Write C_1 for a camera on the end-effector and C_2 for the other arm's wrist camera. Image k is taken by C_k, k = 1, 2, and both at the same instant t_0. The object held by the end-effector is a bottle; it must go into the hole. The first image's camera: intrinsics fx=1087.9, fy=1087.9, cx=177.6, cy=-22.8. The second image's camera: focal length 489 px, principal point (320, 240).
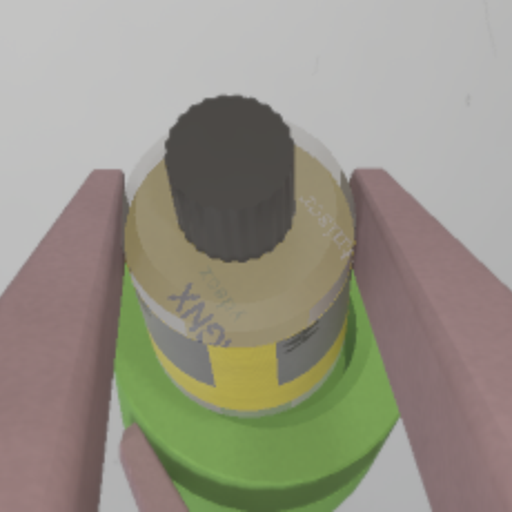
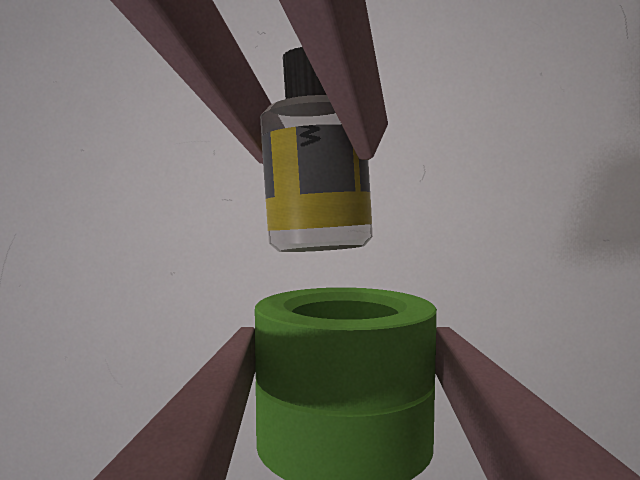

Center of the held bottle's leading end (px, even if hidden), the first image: (247, 320)
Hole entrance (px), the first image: (264, 315)
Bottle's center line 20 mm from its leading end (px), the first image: (241, 258)
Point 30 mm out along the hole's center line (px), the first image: (279, 228)
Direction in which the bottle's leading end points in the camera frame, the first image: [0.09, 0.60, 0.79]
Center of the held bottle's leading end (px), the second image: (321, 248)
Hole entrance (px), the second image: (344, 304)
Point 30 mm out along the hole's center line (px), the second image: (345, 182)
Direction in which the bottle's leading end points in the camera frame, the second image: [0.06, 1.00, 0.04]
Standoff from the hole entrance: 14 mm
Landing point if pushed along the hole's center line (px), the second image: (321, 306)
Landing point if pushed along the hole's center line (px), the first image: (243, 356)
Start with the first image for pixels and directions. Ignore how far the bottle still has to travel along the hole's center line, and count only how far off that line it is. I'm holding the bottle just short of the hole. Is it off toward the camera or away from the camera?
It's off toward the camera.
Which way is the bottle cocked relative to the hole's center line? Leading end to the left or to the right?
Right
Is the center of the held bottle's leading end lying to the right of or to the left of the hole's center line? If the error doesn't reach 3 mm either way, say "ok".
ok
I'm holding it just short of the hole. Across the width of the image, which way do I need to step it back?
To the right.
